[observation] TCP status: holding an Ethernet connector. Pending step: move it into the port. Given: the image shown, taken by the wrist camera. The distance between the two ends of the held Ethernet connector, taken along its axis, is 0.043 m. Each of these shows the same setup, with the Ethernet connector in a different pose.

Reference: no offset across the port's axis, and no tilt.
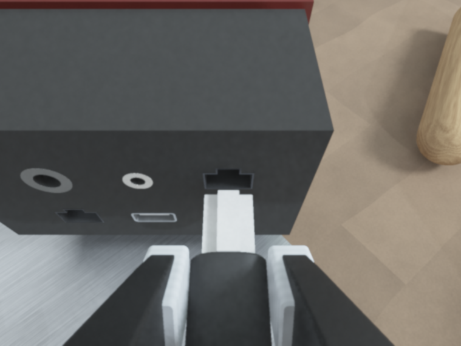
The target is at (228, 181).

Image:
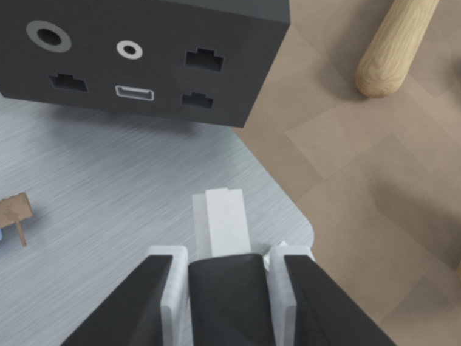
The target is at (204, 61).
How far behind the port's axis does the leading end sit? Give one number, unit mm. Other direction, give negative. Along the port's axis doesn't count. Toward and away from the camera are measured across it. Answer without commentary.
-8.3
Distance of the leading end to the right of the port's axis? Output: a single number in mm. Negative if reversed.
6.1
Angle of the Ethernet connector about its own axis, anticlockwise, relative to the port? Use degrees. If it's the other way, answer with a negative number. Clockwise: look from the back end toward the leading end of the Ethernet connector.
11.0
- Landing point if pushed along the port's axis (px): (224, 44)
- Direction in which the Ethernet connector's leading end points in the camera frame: [-0.13, -0.91, 0.38]

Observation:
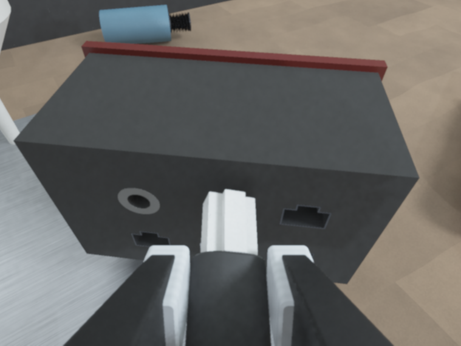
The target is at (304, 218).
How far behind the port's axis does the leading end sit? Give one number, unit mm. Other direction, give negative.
-11.8
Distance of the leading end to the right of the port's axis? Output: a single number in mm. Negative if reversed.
-20.2
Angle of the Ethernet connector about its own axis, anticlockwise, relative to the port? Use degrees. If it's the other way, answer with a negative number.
-16.6
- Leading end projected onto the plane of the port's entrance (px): (230, 188)
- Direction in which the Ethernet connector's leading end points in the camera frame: [0.00, -0.83, 0.56]

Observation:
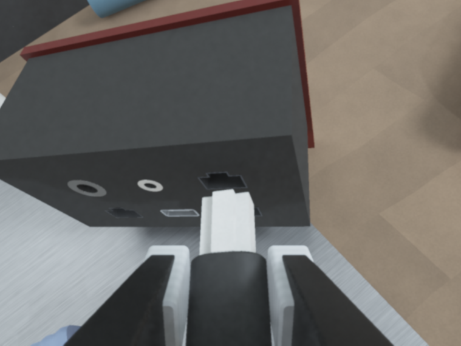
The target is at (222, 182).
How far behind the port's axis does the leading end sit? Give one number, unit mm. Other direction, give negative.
-8.4
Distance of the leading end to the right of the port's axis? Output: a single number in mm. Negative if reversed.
2.0
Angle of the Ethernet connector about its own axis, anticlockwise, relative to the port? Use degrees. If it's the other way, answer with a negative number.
-2.2
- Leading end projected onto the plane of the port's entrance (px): (231, 169)
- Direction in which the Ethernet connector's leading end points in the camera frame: [0.00, -0.83, 0.56]

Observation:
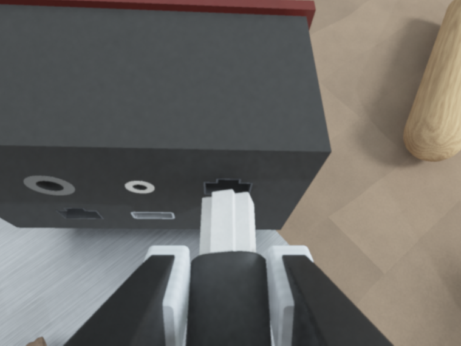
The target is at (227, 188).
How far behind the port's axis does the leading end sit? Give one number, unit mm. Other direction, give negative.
-4.9
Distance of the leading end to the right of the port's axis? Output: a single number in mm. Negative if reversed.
0.2
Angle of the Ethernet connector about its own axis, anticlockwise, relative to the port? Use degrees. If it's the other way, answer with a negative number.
18.0
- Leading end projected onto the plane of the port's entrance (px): (228, 180)
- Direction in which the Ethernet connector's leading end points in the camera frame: [0.00, -0.83, 0.56]

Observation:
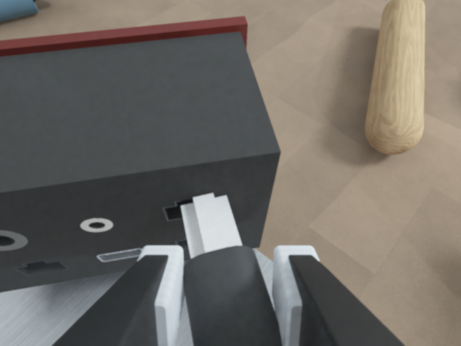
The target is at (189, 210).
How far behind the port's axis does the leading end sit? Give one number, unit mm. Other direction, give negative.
-2.5
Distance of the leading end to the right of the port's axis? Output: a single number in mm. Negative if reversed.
4.0
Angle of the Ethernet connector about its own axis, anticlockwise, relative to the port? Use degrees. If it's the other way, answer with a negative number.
0.0
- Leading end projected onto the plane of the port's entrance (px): (204, 203)
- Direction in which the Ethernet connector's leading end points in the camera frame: [-0.25, -0.72, 0.64]

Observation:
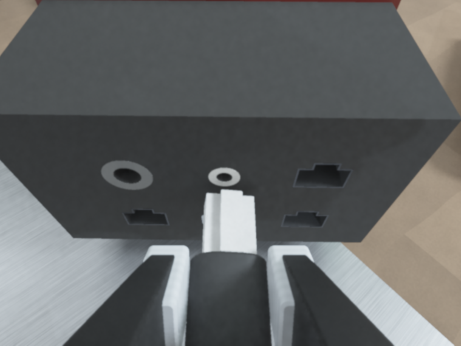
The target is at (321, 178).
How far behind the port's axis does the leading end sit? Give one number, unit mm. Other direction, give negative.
1.8
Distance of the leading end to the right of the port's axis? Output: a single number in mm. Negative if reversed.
-23.3
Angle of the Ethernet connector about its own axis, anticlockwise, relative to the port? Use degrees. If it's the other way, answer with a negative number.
-8.4
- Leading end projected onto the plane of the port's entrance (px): (228, 189)
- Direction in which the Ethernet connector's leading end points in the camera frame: [0.00, -0.83, 0.56]

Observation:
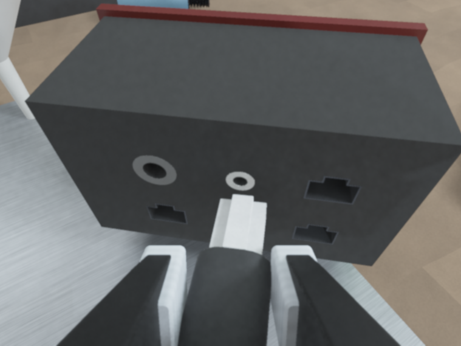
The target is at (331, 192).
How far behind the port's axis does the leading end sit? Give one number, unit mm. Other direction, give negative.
0.6
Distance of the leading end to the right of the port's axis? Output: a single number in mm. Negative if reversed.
-22.1
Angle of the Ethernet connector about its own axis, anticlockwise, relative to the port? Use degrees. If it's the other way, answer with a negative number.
3.1
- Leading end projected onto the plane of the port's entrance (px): (246, 188)
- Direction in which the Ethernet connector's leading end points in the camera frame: [0.17, -0.70, 0.69]
